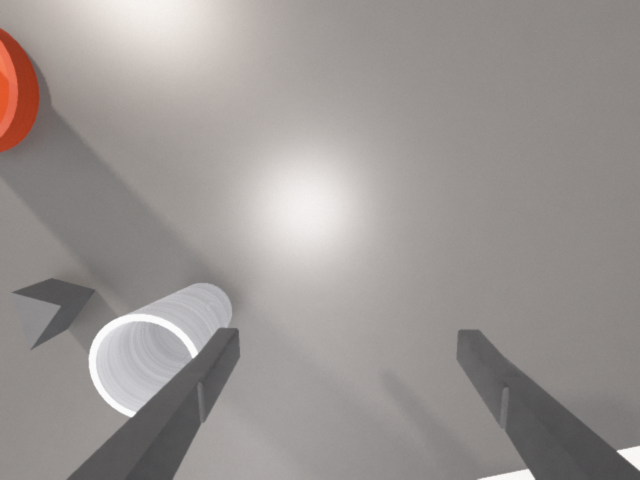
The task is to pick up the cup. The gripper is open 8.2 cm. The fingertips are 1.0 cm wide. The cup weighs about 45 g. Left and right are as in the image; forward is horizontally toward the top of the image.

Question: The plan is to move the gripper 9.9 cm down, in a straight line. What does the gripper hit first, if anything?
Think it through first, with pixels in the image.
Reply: Path of the gripper's tip: [346, 344] to [343, 273]
Height above the table: 12.6 cm to 2.6 cm
Nothing is in the way.
Answer: Nothing
